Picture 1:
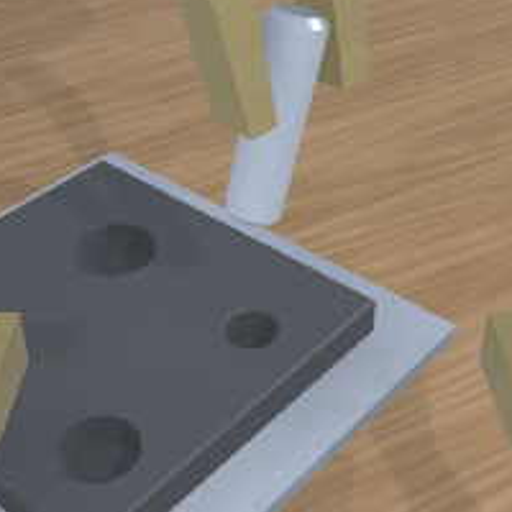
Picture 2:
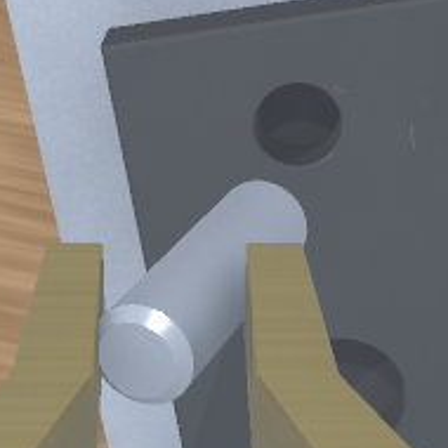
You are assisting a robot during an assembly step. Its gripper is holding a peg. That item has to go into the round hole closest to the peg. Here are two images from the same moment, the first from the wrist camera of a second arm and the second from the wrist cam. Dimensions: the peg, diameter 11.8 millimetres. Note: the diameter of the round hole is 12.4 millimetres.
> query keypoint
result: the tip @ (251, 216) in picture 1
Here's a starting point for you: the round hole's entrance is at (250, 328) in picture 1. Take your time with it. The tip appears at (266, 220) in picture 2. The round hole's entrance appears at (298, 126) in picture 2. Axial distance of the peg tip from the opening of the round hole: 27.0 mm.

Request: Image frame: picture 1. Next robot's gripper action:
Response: Tilt the peg's back end 14° left and 11° closer to the camera, pivoting on its tip. Shift the peg 1.0 mm left and 4.7 mm closer to the camera. Then push it straight in.
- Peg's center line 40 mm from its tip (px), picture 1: (298, 16)
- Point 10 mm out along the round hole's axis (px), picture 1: (249, 294)
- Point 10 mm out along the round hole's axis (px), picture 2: (297, 151)
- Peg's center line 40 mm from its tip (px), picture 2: (140, 357)
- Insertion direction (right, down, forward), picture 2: [0.09, -0.45, 0.89]
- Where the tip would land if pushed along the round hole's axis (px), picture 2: (272, 146)
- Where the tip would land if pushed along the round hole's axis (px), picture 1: (254, 314)
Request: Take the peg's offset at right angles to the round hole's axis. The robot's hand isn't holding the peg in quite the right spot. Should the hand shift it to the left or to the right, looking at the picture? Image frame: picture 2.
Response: It should shift it to the right.
